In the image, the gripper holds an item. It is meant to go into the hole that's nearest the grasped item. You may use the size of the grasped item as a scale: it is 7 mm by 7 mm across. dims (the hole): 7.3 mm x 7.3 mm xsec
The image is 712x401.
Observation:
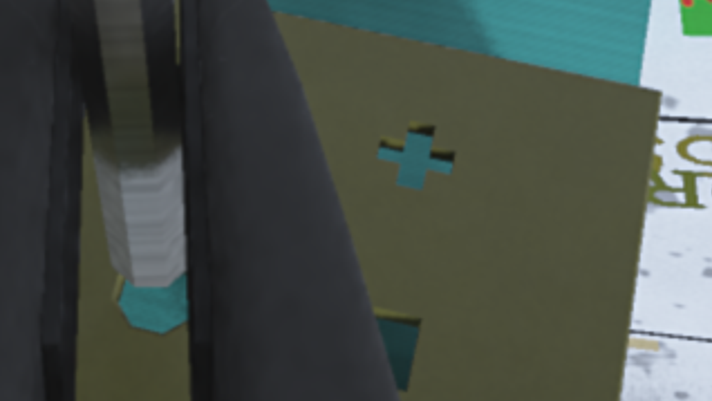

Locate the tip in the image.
(151, 250)
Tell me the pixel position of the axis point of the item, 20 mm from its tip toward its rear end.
(138, 140)
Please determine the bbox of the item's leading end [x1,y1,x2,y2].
[111, 214, 190, 287]
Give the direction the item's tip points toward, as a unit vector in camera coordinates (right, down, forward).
[0.07, 0.52, 0.85]
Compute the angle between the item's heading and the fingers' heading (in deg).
73
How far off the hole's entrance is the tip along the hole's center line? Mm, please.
11.1 mm
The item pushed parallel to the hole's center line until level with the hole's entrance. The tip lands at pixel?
(155, 298)
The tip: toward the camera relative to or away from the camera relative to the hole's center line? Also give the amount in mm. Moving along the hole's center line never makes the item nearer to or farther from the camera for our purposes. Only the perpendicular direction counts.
0.6 mm toward
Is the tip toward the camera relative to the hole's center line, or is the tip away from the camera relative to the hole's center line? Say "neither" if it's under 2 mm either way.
neither
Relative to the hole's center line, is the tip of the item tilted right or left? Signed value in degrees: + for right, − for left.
+1
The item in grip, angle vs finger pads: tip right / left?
right
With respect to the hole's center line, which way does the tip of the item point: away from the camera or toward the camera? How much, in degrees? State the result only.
1° toward
